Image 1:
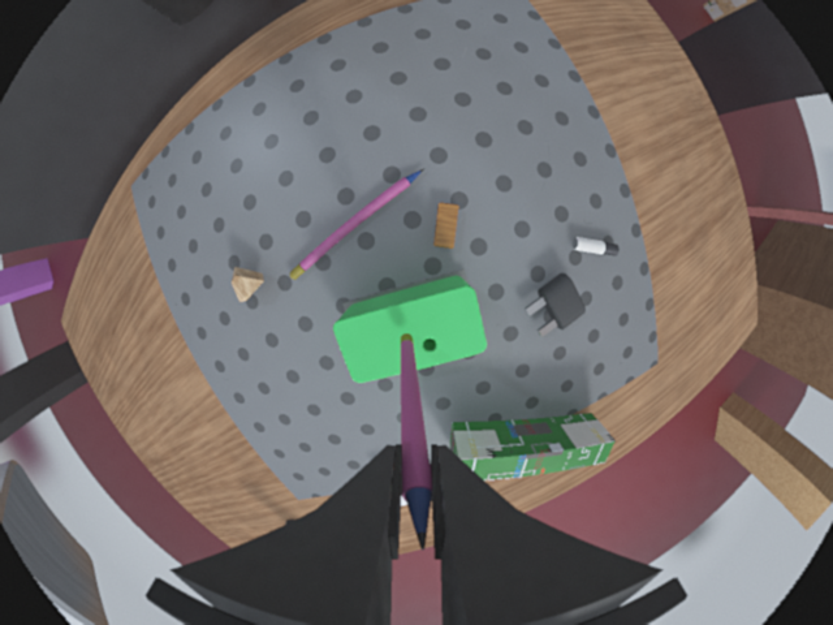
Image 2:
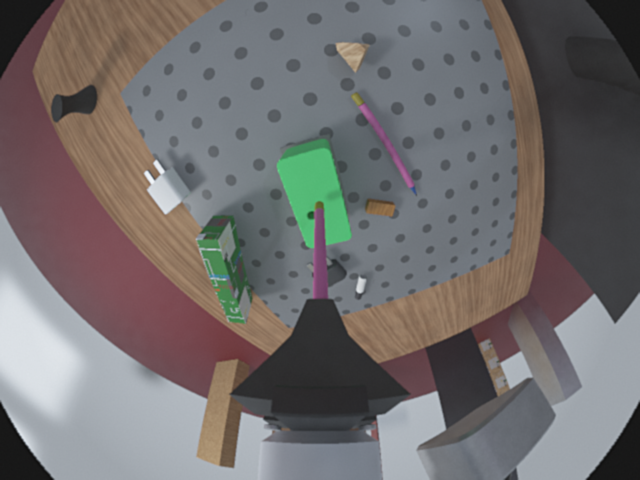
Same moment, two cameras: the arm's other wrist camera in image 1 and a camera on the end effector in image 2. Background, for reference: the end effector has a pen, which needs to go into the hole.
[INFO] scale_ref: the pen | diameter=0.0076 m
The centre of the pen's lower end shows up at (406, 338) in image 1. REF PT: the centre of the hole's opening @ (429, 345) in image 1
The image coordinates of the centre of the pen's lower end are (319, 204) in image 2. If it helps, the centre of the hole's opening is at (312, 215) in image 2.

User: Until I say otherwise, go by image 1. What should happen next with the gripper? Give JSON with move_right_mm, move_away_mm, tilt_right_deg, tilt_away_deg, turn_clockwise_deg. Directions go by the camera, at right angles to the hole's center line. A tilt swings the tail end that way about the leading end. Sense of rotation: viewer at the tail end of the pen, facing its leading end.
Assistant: {"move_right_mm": 13.8, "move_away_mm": 6.6, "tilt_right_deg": -3, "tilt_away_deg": 0, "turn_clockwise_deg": 0}
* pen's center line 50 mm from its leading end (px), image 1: (409, 378)
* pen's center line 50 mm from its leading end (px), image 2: (319, 243)
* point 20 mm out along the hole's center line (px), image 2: (311, 227)
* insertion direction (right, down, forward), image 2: [0.00, -0.58, 0.82]
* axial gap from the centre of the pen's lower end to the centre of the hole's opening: 6 mm
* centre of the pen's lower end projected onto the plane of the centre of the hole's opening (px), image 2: (319, 201)
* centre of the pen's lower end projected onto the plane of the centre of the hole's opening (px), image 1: (406, 335)
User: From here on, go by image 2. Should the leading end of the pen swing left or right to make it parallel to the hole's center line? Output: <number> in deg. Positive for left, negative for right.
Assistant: -1
